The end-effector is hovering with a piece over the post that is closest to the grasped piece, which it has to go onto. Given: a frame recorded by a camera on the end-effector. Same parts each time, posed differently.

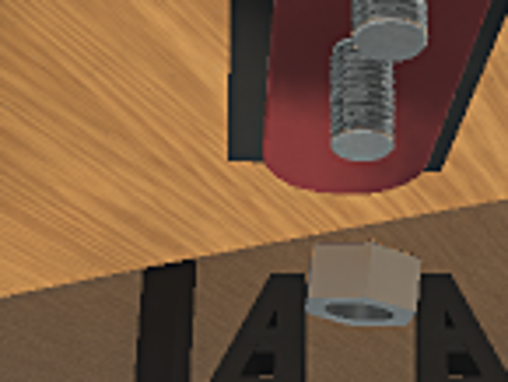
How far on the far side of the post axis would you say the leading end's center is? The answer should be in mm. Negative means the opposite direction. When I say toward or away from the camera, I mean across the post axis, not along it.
6.5
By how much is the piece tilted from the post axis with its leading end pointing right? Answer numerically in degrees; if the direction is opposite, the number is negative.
6
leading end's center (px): (364, 258)
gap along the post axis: 11.8 mm

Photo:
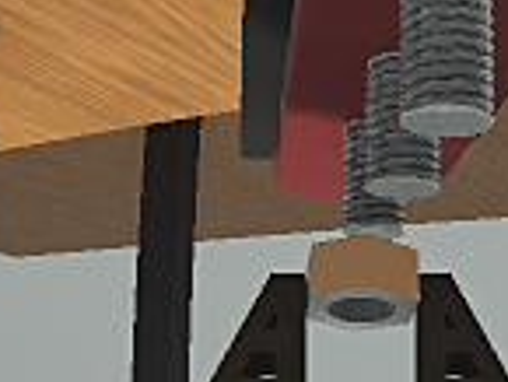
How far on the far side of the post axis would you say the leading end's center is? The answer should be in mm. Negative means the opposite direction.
-0.8
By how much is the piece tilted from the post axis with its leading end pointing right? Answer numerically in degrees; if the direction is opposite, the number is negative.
-1
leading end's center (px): (361, 258)
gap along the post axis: 3.2 mm

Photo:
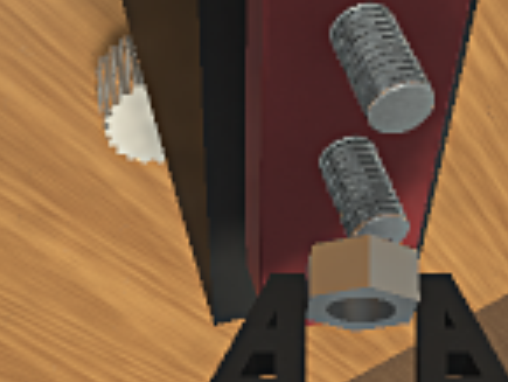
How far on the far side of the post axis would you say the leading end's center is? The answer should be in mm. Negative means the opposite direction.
-1.3
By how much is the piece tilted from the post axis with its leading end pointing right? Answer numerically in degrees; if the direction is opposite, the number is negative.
20
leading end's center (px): (361, 258)
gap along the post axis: 2.7 mm

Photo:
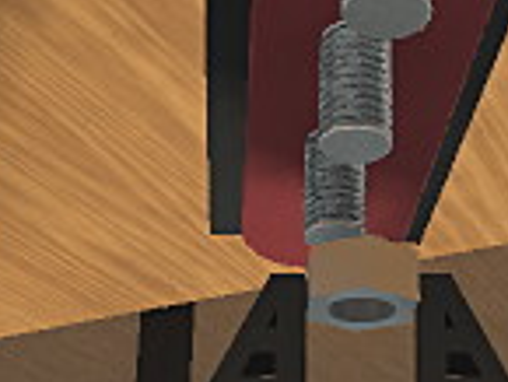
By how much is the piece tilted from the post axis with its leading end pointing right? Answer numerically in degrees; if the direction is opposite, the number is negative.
0
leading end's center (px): (361, 258)
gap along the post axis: 2.6 mm
